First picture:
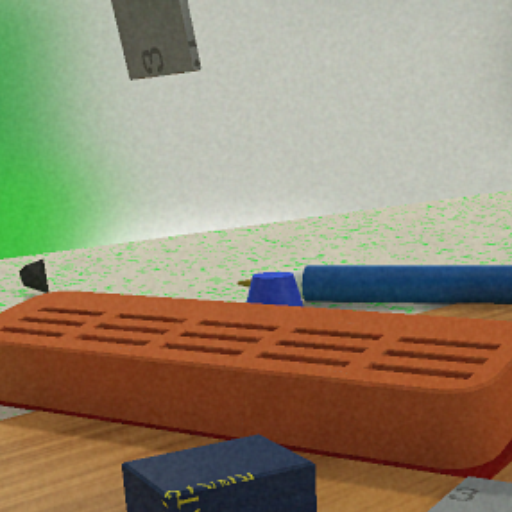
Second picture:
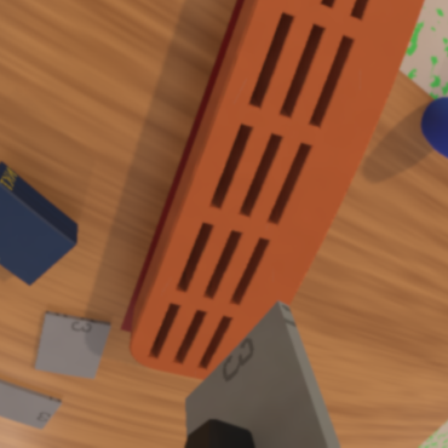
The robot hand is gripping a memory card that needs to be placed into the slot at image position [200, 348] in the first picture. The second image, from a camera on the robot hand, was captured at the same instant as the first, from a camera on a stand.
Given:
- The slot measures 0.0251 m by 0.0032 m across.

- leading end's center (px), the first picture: (164, 75)
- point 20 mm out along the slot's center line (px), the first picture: (187, 272)
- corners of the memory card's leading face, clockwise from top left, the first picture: (129, 80), (137, 78), (201, 69), (194, 71)
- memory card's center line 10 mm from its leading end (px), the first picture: (153, 24)
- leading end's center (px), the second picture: (234, 355)
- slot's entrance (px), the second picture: (230, 168)
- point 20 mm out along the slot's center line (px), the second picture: (238, 201)
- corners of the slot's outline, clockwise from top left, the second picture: (241, 123), (252, 127), (220, 209), (209, 206)
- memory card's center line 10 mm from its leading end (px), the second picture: (242, 400)
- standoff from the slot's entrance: 64.7 mm
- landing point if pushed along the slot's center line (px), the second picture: (212, 184)
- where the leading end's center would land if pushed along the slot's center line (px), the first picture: (213, 355)
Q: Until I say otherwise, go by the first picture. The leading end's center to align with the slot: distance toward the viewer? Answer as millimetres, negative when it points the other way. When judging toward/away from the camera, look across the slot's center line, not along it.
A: -6.0
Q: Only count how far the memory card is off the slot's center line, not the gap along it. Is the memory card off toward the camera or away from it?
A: toward
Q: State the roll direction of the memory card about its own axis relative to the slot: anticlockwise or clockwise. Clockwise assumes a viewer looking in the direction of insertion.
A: clockwise
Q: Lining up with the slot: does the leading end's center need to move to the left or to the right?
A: left
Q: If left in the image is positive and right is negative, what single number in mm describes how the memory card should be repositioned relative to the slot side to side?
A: +2.8 mm
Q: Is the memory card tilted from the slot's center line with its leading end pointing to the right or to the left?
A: right
